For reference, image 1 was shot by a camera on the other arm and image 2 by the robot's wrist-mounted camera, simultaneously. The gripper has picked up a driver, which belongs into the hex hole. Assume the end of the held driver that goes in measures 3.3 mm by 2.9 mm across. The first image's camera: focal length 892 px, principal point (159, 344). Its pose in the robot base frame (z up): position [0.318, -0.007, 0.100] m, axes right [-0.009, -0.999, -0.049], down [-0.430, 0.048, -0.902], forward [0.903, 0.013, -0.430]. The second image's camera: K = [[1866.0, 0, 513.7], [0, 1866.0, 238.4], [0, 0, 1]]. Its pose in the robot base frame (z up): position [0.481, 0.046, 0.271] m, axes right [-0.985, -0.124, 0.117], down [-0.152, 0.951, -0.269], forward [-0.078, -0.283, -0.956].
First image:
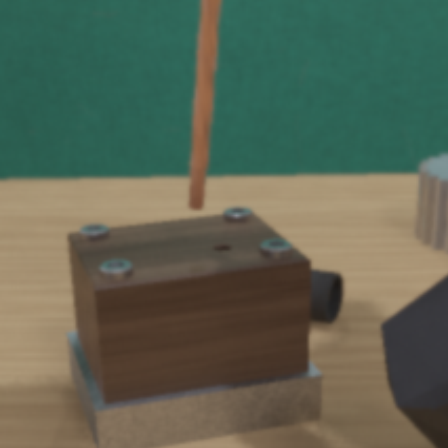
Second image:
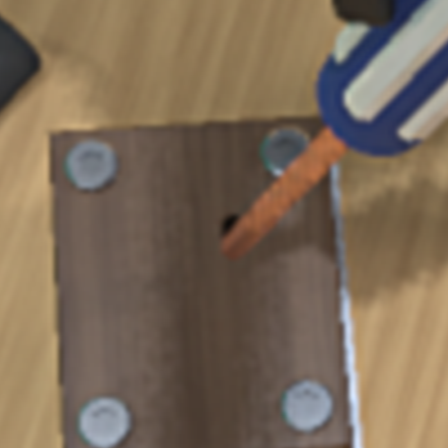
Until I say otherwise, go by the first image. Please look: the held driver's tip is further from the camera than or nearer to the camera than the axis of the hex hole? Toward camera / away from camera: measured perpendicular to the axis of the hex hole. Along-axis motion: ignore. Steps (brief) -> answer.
The first image: bottom at (196, 207), hex hole at (222, 247)
The second image: bottom at (232, 248), hex hole at (234, 227)
Let g be the gap along the axis, d the offset away from the first image's camera, and s the offset to the right in the first image
s ≈ -5.2 mm
In the first image it looks 8.4 mm out along the axis: 0.94 g + 0.33 d = 8.4
In the second image it looks -0.5 mm across the axis (right is positive): -0.95 d + 0.3 s = -0.5
Solving: g = 9.3 mm, d = -1.1 mm
Final answer: Nearer
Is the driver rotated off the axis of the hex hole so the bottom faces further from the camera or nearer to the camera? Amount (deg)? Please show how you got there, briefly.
If it were straight, the driver would be seen about 73° from end-on
It's seen about 57° from end-on
Its tail end leans 73 - 57 = 16° nearer to the camera, so its bottom points further from the camera
Final answer: Further, 16 deg
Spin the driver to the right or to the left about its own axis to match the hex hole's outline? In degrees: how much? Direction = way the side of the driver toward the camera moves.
Hard to tell from this view: somewhere between 18 deg left and 23 deg right. I'd look again from closer, or from another side.
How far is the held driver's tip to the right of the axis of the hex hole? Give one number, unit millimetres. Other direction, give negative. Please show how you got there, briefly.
Bottom at (196, 207), hex hole at (222, 247)
Gap along the axis ≈ 9.3 mm
Pushed straight in, it lands at (197, 249)
Its miss has a component of 24.9 px to the left
Scale that way ≈ 4.75 px/mm
Offset = 24.9 / 4.75 = 5.2 mm
Final answer: -5.2
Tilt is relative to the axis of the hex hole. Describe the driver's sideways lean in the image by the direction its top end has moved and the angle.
Right, 5°
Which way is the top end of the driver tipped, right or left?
It's tipped right.
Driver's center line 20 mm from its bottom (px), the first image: (202, 118)
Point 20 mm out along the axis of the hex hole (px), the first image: (220, 153)
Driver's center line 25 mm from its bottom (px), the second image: (292, 185)
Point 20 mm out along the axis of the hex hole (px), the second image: (230, 181)
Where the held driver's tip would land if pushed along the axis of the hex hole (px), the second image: (234, 267)
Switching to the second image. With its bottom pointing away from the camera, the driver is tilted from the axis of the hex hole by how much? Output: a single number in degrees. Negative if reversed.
0
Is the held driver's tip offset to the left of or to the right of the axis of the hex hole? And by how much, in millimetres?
Left, 0.5 mm
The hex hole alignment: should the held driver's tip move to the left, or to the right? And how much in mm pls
Right, 0.5 mm
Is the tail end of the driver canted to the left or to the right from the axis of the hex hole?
Right
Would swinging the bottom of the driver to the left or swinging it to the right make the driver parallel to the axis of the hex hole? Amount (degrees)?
Right, 17 deg
